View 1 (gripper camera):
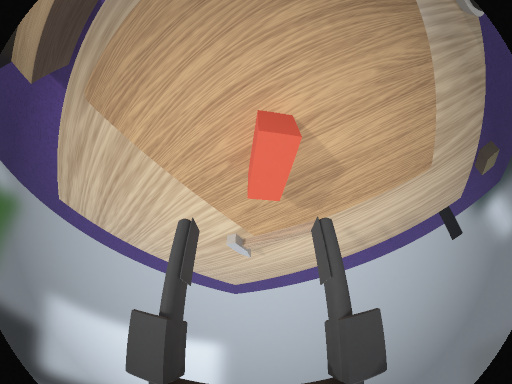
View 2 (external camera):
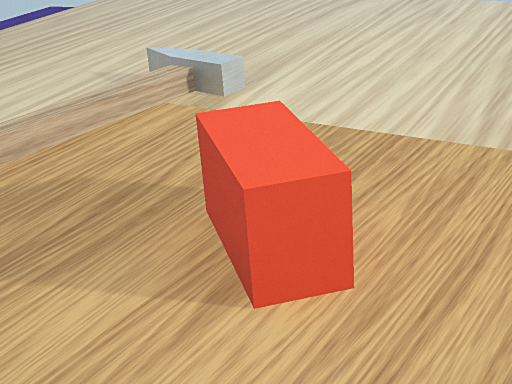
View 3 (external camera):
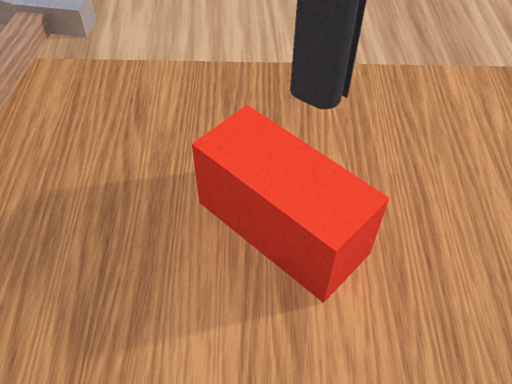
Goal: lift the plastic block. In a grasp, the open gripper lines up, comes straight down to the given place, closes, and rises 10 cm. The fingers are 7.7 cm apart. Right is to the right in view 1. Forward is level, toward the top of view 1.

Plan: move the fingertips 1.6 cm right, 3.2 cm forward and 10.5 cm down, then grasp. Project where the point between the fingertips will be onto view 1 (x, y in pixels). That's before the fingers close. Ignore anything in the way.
(271, 110)

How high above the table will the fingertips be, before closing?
2.2 cm

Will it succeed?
No
